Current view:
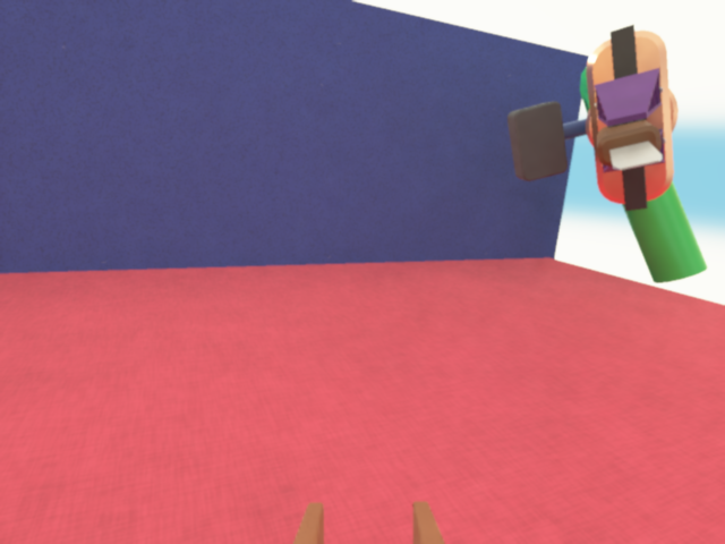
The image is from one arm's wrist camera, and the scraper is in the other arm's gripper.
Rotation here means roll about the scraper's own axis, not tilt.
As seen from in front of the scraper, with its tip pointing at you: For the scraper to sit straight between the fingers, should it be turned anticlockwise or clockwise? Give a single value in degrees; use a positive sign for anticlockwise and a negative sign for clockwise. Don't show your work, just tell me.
-2
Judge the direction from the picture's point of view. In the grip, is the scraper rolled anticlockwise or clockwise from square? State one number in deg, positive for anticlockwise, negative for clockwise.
+2
